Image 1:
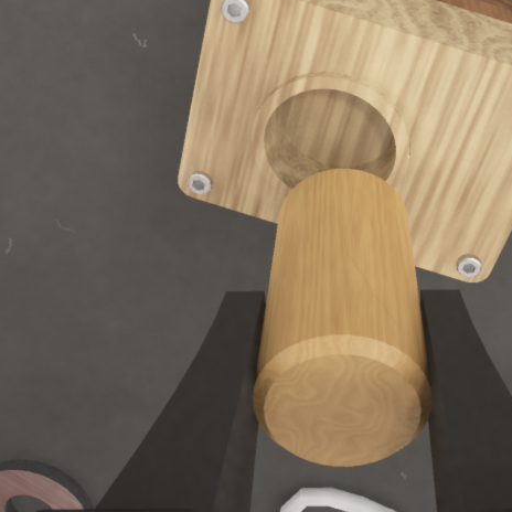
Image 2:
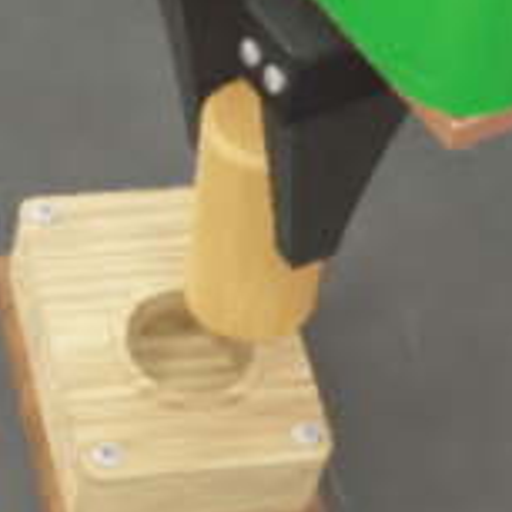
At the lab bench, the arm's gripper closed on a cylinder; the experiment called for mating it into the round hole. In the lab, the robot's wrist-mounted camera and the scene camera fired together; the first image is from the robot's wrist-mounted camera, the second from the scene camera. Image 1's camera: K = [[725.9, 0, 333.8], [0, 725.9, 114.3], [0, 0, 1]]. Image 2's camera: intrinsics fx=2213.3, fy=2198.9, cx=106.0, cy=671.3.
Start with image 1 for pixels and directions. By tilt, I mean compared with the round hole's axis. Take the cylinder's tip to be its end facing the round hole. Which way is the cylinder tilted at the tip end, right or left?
Left

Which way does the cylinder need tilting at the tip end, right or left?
Right

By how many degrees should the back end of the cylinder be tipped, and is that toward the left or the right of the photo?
7°, toward the left.

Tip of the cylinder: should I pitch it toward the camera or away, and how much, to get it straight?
Toward, 4°

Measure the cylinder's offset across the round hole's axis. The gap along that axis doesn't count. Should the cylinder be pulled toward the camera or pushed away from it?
pulled

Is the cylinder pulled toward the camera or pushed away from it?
pushed

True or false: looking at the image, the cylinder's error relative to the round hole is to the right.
True
